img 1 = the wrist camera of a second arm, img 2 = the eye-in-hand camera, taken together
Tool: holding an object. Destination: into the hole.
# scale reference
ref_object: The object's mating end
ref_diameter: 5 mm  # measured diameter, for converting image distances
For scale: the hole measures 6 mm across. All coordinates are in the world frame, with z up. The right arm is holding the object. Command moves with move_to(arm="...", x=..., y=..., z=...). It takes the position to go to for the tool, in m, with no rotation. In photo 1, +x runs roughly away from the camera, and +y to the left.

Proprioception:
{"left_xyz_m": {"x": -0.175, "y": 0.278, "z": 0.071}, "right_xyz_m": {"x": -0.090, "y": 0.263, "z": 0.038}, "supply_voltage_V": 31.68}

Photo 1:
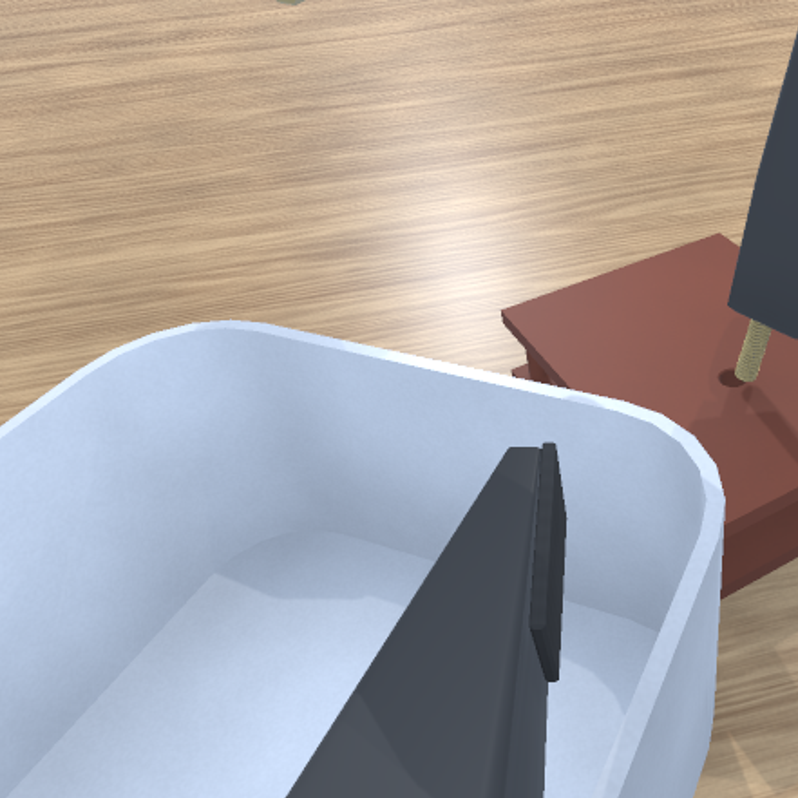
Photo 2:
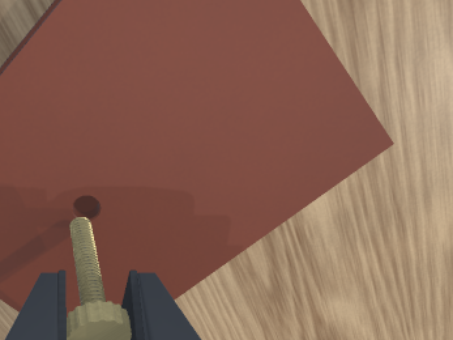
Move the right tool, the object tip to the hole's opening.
move_to(arm="right", x=-0.088, y=0.266, z=0.036)

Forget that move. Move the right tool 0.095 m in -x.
move_to(arm="right", x=-0.185, y=0.263, z=0.038)
